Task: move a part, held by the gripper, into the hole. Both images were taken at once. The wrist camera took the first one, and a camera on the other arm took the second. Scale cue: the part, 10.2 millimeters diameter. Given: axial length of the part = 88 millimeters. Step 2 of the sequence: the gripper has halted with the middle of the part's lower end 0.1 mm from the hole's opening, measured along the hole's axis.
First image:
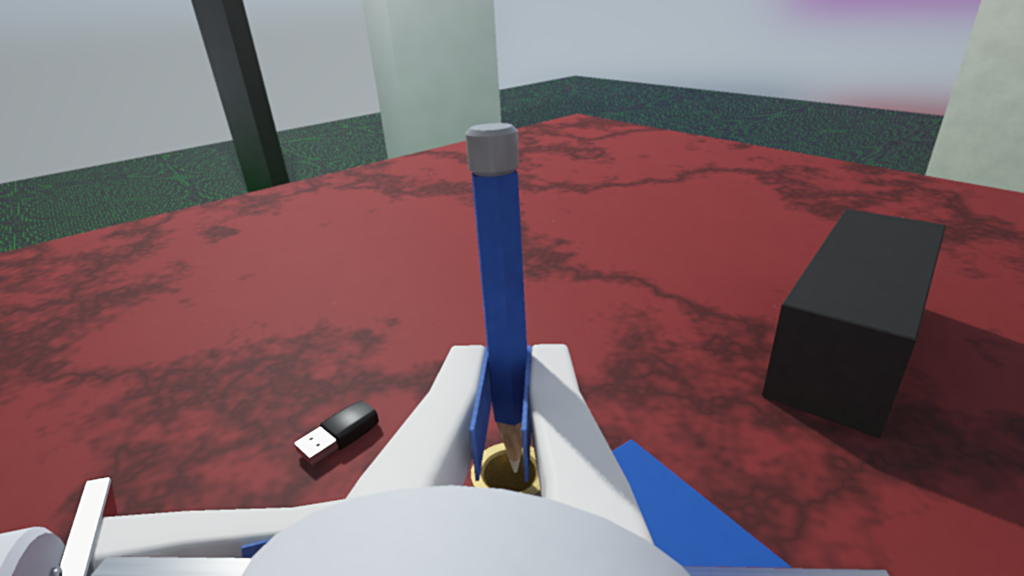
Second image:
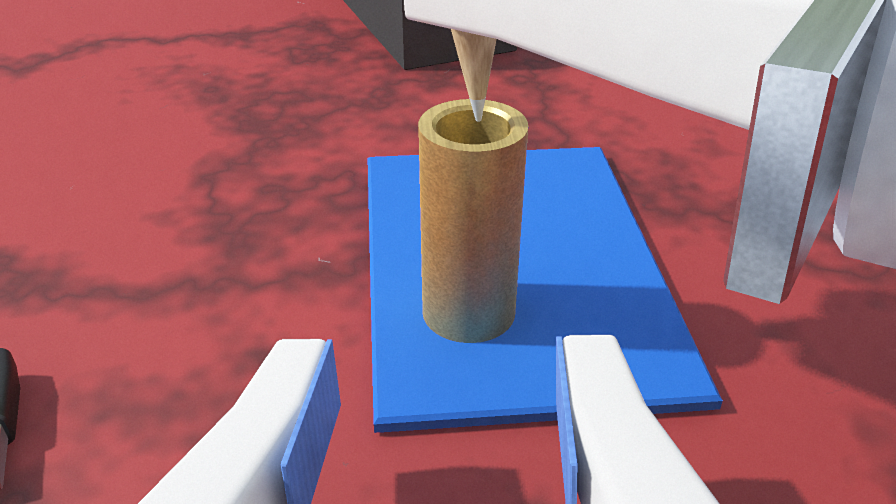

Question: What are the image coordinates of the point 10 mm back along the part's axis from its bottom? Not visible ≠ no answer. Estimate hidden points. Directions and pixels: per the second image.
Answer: (476, 69)
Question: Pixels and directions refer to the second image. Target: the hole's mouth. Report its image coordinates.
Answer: (473, 123)
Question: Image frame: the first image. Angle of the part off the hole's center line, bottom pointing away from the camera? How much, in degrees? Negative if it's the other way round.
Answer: -4
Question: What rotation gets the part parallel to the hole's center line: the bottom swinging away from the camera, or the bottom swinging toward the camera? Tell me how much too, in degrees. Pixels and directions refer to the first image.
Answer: Away, 4°
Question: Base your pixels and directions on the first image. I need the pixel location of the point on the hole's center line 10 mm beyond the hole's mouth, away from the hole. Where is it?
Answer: (507, 442)
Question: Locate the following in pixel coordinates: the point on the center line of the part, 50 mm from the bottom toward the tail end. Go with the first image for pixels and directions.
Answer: (503, 300)
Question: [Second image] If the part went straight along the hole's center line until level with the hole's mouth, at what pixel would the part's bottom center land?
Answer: (478, 120)
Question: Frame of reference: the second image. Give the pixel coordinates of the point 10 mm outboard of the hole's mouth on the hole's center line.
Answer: (474, 73)
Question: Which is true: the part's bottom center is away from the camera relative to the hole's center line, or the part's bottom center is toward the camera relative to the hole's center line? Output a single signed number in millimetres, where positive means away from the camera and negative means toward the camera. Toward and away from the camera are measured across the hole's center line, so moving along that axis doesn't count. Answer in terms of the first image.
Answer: -0.4
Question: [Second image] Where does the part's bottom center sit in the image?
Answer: (478, 120)
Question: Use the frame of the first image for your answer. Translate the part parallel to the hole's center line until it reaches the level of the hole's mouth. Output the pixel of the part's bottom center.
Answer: (515, 471)
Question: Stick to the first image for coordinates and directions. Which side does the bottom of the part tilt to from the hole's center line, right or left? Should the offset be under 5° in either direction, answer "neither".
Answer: neither
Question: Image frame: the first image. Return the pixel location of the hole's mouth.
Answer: (509, 470)
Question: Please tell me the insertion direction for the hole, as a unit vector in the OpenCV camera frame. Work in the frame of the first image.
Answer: [0.05, 0.87, 0.48]
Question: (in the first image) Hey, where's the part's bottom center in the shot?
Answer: (515, 471)
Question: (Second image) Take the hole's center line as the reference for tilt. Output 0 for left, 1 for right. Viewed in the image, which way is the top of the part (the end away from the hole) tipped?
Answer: 0
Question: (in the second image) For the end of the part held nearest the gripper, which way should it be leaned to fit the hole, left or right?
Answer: right
